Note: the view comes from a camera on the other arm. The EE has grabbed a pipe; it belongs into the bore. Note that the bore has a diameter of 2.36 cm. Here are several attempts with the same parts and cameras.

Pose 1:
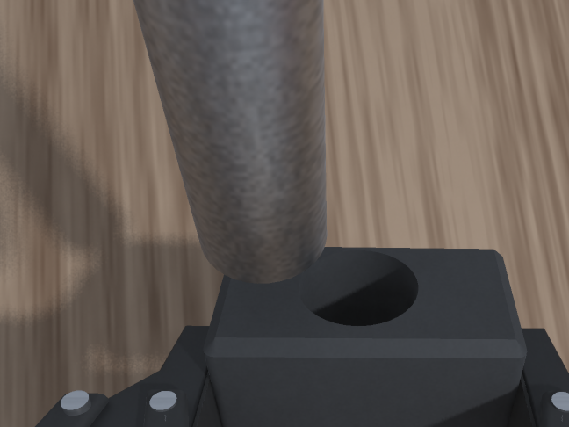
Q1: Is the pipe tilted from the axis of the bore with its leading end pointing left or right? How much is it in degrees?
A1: 1° left
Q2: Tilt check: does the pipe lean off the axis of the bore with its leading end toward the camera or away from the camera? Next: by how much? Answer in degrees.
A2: 14° away
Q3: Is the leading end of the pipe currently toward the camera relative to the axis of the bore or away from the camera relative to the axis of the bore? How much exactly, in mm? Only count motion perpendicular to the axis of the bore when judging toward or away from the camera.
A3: 1.9 mm toward
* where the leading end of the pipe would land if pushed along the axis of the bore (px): (272, 296)

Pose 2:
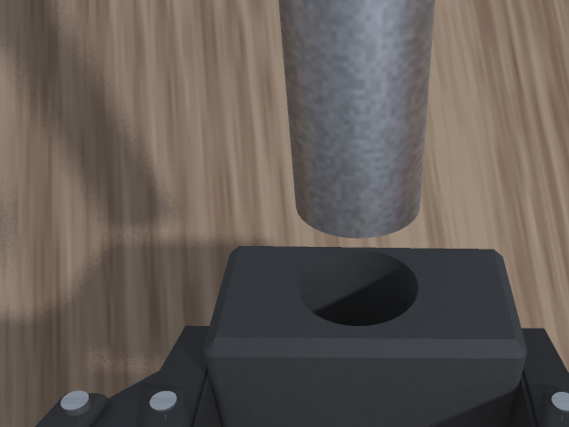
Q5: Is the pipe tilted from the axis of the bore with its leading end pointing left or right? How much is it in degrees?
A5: 0°
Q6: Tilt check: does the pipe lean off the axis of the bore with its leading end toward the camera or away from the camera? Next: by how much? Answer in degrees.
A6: 0°
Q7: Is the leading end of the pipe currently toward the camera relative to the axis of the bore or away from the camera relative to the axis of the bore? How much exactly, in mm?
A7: 0.0 mm
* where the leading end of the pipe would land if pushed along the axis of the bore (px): (358, 285)

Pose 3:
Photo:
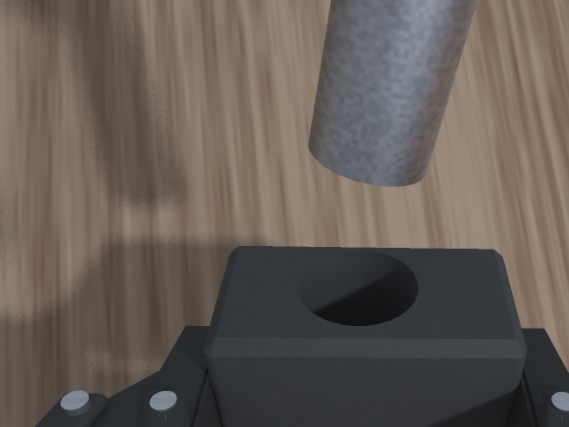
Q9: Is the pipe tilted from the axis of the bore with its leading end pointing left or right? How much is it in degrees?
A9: 12° left
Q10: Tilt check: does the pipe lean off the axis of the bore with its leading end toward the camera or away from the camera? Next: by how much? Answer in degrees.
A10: 2° toward
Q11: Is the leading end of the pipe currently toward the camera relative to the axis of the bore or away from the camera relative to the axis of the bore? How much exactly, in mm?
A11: 7.9 mm away
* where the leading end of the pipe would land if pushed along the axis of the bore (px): (367, 261)

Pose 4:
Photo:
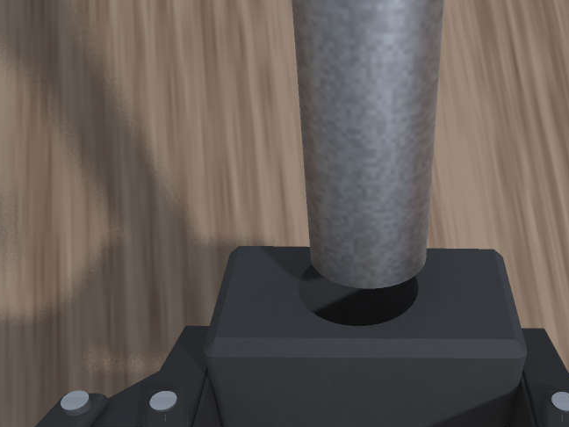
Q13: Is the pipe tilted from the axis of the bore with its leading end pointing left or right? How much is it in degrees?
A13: 0°
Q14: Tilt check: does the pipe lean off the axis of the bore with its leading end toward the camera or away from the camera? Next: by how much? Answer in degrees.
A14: 3° toward
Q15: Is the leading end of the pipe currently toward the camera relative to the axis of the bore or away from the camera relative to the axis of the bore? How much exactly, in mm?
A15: 0.5 mm away
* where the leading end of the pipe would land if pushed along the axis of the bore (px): (368, 283)

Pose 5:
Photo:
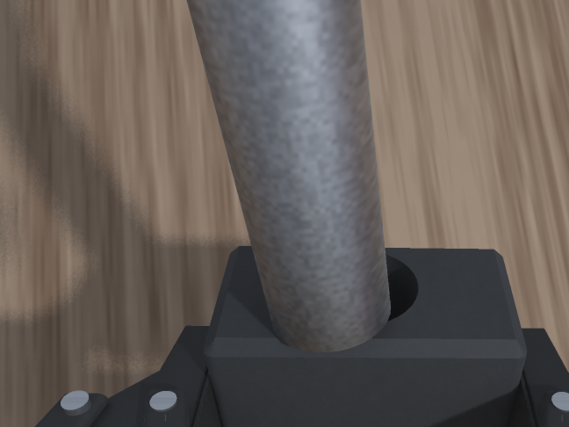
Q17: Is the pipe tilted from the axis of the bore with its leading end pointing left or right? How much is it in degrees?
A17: 6° right
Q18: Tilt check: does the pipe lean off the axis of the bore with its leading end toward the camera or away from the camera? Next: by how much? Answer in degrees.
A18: 2° toward
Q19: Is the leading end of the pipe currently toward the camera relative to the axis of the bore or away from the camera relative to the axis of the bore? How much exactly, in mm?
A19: 9.2 mm toward
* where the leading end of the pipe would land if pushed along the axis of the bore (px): (331, 317)
